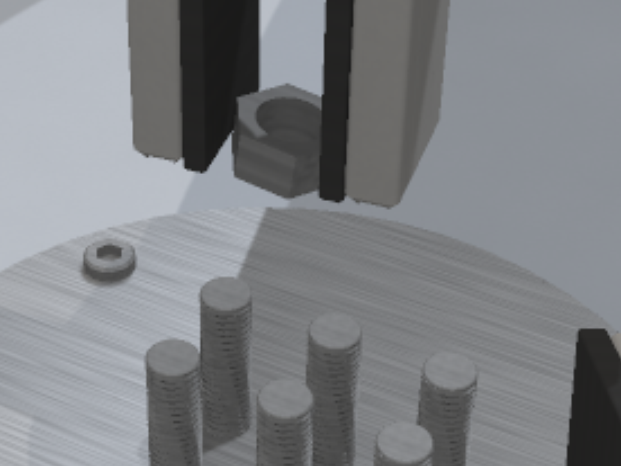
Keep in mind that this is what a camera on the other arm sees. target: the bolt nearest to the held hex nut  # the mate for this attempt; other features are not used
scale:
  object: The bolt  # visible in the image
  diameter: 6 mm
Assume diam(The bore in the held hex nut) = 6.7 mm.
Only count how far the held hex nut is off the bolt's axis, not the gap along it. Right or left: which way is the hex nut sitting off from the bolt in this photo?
left
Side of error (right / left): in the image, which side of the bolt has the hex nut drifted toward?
Left
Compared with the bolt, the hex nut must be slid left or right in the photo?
Right
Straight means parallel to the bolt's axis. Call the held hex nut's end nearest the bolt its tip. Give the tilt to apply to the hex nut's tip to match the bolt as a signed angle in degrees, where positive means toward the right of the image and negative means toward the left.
+7°
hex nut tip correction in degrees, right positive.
7
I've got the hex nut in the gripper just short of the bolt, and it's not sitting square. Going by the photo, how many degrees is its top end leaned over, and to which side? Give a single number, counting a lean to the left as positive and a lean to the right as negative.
-7°
